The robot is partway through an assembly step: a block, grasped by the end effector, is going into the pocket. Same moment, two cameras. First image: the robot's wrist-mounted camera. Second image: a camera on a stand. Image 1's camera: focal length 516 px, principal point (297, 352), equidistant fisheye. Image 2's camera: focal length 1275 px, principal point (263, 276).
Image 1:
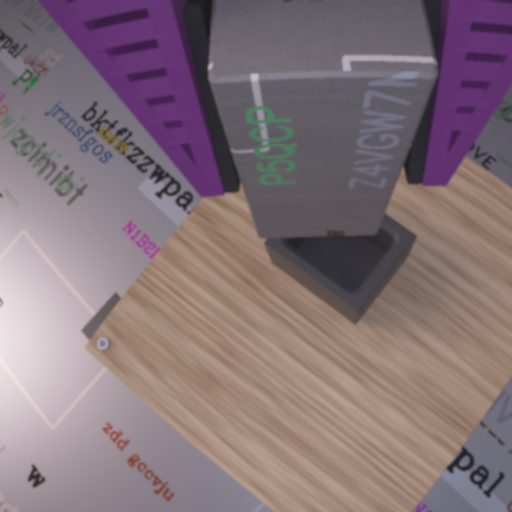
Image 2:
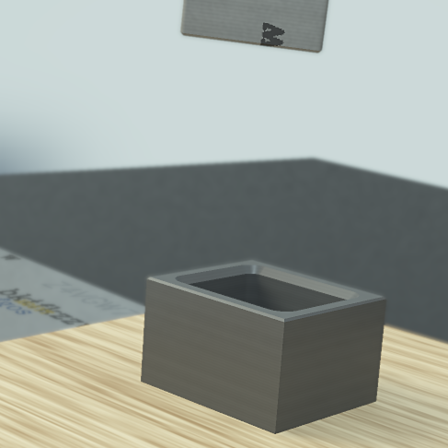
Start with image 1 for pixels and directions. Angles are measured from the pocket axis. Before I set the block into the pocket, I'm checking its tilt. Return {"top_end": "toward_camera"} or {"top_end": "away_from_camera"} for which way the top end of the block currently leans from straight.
{"top_end": "toward_camera"}
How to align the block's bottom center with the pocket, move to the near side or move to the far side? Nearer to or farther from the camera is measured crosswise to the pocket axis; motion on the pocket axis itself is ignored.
Far side
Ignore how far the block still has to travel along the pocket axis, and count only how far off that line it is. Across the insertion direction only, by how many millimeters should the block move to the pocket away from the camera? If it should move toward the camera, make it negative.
+6.6 mm
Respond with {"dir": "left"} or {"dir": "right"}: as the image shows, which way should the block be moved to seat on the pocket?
{"dir": "right"}
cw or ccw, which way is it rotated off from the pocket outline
ccw
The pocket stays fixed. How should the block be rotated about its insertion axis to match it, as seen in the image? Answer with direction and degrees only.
clockwise 40 degrees
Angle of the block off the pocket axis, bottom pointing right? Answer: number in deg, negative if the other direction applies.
-3
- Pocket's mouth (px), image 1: (340, 238)
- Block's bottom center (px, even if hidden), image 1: (315, 194)
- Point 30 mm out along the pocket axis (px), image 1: (341, 192)
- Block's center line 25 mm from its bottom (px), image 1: (317, 130)
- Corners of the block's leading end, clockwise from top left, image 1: (259, 158), (368, 155), (375, 233), (260, 237)
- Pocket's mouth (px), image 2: (266, 286)
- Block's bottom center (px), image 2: (253, 40)
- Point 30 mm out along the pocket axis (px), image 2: (280, 118)
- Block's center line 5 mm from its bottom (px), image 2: (256, 9)
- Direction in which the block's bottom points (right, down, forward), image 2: [-0.12, 0.96, 0.27]
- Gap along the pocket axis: 43.4 mm
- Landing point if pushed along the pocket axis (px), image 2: (234, 292)
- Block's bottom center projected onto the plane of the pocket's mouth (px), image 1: (322, 260)
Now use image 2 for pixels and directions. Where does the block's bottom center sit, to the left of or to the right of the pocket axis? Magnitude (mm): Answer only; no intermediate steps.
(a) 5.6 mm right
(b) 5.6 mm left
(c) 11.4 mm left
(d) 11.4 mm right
b
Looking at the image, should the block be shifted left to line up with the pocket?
No
